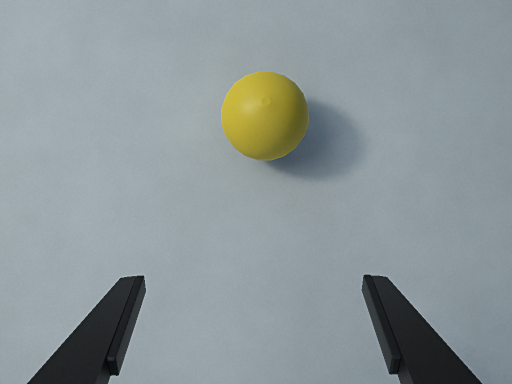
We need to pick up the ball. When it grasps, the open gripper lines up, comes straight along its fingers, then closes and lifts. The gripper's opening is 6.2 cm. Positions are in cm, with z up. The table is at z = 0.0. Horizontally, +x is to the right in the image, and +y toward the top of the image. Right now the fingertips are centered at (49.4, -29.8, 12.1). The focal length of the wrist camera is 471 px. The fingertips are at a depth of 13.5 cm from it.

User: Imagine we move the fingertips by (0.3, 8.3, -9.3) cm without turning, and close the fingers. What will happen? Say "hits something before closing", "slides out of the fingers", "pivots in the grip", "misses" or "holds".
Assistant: holds
